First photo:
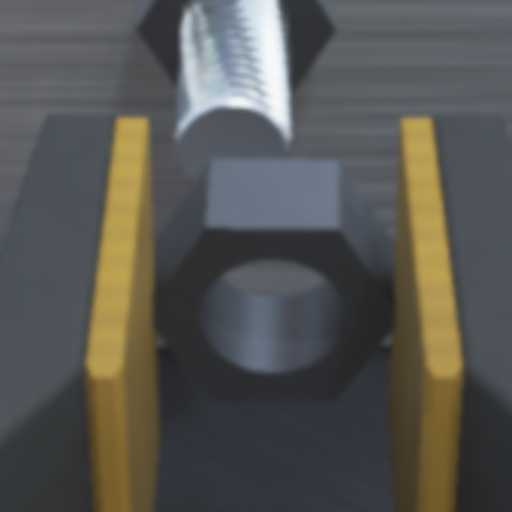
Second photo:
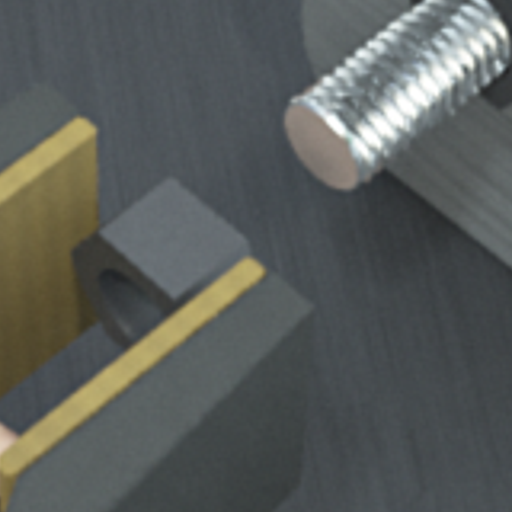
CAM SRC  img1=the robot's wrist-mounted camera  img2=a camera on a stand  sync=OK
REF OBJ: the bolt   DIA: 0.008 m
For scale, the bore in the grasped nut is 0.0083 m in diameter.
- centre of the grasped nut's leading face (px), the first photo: [274, 243]
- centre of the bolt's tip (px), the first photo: [232, 150]
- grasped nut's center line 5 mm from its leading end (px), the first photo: [273, 297]
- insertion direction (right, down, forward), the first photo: [0.00, -0.53, 0.85]
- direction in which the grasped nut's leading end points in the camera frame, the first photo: [0.02, -0.56, 0.83]
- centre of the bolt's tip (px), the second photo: [320, 147]
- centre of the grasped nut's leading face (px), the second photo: [212, 259]
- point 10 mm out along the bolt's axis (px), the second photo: [221, 225]
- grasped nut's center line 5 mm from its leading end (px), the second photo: [159, 302]
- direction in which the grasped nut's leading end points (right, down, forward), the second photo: [0.70, -0.57, 0.43]
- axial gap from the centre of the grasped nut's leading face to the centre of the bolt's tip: 14 mm
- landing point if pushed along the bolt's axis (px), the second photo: [350, 150]
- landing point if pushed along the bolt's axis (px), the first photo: [274, 121]
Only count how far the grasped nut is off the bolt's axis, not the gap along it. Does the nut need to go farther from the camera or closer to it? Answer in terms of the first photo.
Farther from the camera, by 2 mm.
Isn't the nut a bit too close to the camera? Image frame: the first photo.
Yes
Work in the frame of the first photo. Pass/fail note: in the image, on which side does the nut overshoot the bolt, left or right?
Right
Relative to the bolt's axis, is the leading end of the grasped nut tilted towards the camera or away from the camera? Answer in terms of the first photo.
towards
